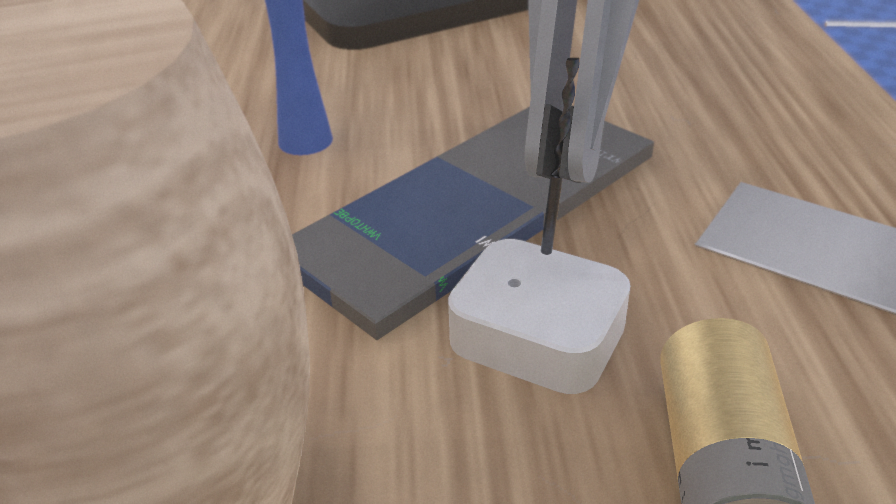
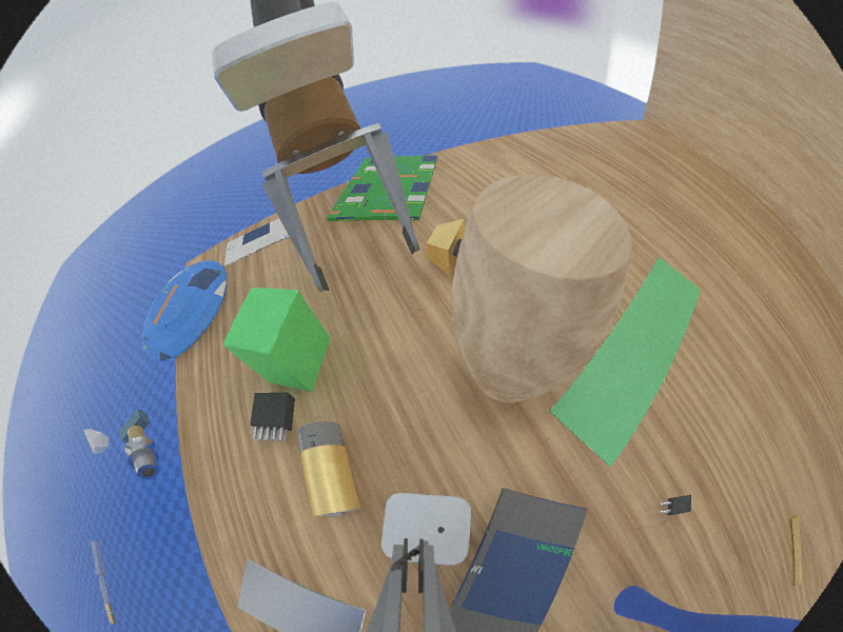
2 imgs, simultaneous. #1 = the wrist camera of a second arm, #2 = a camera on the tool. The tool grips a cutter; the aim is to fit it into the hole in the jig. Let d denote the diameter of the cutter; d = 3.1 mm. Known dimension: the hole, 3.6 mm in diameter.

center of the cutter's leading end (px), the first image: (546, 252)
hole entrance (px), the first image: (514, 282)
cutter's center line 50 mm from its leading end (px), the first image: (569, 85)
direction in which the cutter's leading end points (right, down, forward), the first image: [-0.03, 0.77, 0.64]
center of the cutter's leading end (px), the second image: (425, 543)
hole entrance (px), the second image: (440, 530)
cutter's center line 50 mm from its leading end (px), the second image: (399, 564)
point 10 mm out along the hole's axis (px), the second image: (439, 532)
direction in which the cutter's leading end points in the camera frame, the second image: [0.17, 0.56, 0.81]
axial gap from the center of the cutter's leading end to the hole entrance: 8.1 mm
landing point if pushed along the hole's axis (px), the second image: (426, 540)
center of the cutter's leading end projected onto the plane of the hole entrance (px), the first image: (544, 275)
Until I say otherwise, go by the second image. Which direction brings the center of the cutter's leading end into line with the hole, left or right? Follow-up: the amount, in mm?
right, 6.8 mm
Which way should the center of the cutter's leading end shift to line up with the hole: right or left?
right
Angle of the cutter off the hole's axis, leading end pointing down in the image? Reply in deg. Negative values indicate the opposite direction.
0
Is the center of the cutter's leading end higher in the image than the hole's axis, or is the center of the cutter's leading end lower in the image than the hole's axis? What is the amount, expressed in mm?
lower, 5.8 mm
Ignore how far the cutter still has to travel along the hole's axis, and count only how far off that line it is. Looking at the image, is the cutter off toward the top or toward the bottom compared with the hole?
It's off toward the bottom of the image.
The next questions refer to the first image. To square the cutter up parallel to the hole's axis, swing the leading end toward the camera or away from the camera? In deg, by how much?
toward, 1°
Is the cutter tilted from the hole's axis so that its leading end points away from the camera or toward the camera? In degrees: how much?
away, 1°
